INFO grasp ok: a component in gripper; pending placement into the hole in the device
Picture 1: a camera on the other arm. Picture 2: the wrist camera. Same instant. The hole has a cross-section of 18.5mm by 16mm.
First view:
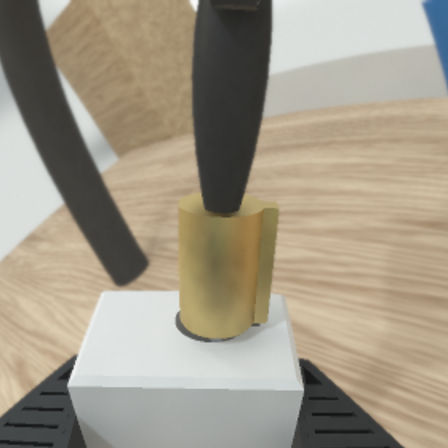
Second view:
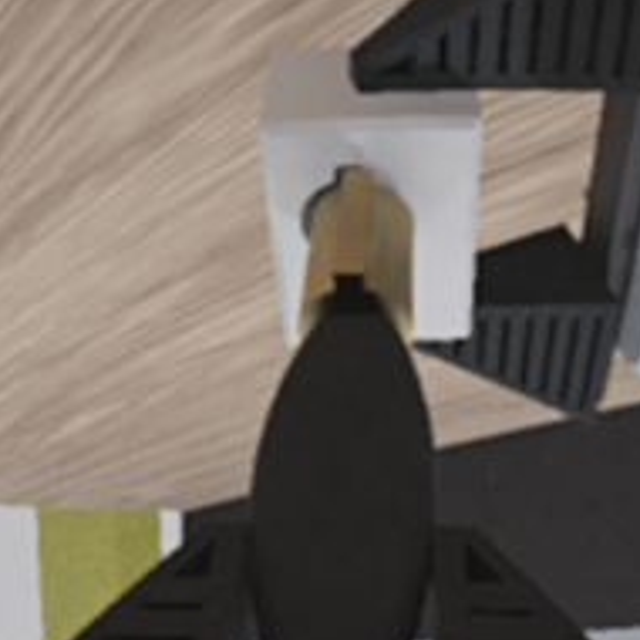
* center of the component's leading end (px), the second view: x=363, y=221

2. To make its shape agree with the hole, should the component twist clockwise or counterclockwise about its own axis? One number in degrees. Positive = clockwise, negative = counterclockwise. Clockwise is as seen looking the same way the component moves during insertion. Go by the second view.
2
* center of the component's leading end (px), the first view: x=217, y=318
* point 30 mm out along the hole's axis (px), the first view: x=216, y=187

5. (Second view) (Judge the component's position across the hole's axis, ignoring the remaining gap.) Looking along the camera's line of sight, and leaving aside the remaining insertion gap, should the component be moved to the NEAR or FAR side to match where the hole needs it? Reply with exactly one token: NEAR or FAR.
FAR

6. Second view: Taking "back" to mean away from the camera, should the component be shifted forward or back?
back
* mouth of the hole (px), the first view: x=211, y=319
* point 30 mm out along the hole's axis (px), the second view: x=348, y=352
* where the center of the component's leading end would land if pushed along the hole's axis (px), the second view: x=363, y=214
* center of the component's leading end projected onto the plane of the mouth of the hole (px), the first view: x=217, y=325

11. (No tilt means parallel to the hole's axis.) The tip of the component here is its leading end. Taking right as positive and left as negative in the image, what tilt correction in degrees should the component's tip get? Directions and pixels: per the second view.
-3°
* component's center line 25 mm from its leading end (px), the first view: x=221, y=204

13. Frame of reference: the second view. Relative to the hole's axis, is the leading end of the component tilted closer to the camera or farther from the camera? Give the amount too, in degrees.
0°
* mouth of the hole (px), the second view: x=350, y=221

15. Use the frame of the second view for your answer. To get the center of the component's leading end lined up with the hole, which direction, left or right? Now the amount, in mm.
2 mm left

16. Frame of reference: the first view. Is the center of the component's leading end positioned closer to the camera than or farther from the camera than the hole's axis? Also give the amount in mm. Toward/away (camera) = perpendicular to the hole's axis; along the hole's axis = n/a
2 mm closer
